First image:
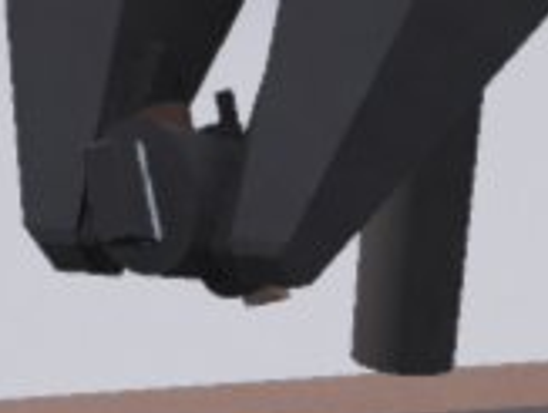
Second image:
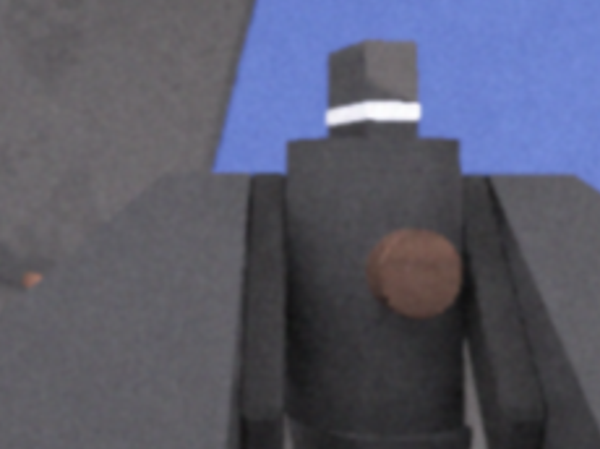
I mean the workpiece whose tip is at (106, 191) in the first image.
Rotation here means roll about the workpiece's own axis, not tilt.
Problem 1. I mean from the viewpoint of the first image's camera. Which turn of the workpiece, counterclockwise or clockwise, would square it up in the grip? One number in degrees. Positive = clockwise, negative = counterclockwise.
15.4

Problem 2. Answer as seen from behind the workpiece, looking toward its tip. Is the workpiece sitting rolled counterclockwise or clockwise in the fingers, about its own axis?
Clockwise

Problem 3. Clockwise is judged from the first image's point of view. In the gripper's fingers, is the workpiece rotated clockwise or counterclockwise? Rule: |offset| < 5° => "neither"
Counterclockwise

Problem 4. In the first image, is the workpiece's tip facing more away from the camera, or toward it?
Toward
